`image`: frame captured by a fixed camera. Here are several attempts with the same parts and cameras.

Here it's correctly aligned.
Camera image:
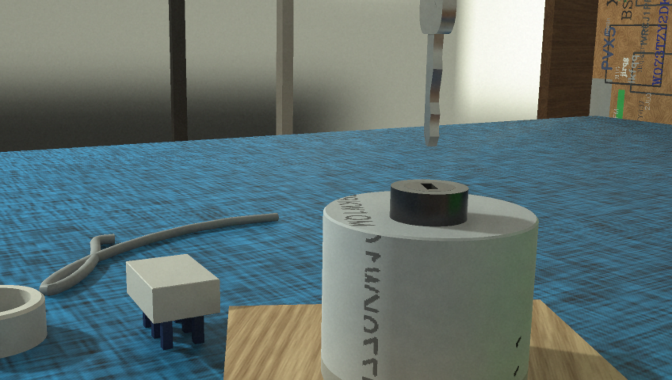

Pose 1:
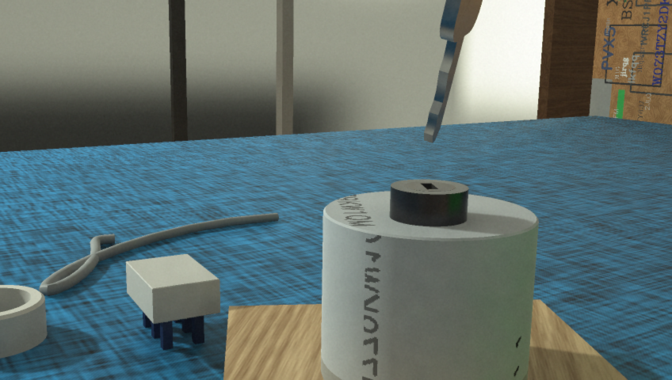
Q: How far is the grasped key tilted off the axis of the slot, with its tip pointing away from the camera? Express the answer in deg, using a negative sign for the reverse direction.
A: 14
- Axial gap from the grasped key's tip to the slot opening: 12 mm

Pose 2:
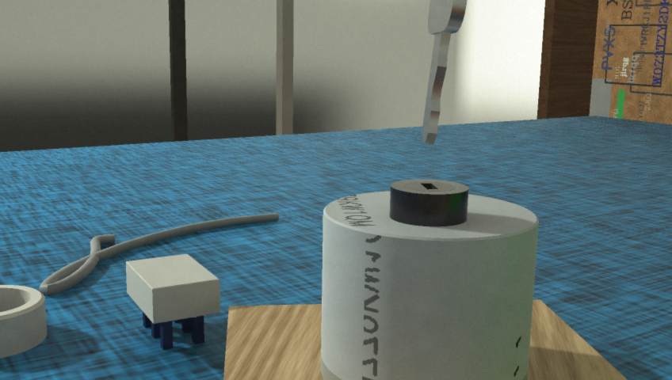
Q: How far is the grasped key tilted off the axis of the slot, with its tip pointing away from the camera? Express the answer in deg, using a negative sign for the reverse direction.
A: -5
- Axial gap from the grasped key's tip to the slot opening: 12 mm

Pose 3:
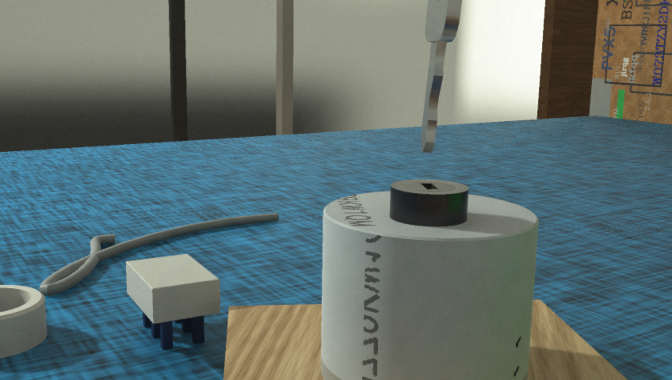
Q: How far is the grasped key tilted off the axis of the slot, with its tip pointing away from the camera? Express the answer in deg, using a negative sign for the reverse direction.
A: -3
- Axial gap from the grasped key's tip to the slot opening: 9 mm

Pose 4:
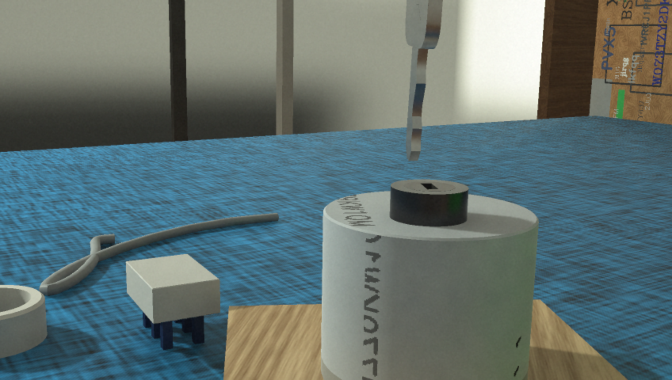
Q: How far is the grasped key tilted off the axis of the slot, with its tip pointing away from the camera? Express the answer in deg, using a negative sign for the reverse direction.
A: 2
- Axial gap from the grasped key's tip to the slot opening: 8 mm

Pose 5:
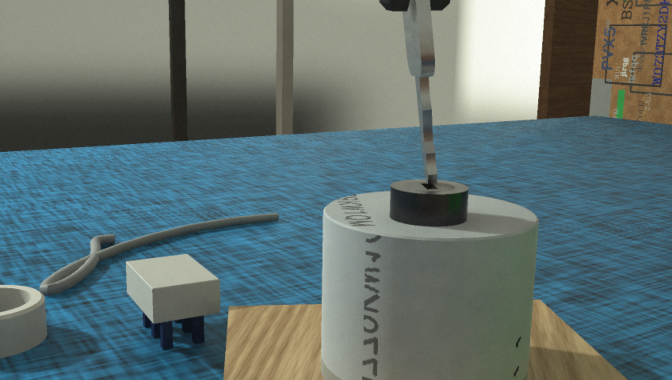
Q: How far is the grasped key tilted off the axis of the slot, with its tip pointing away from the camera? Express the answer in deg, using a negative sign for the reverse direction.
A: 1
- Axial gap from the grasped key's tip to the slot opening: 0 mm

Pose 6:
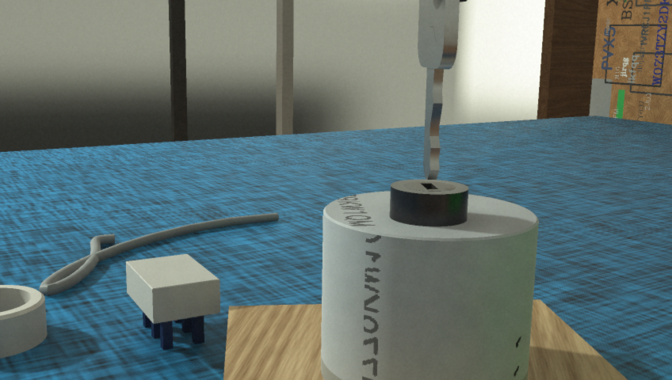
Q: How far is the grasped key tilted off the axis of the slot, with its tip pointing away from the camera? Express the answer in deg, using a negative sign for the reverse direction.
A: 0
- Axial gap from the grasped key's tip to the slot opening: 2 mm

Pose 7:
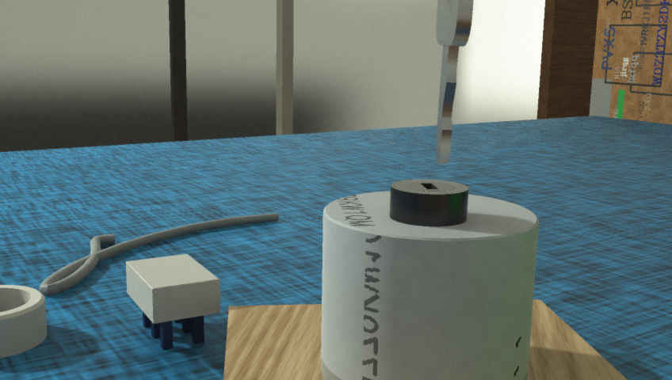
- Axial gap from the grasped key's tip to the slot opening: 8 mm
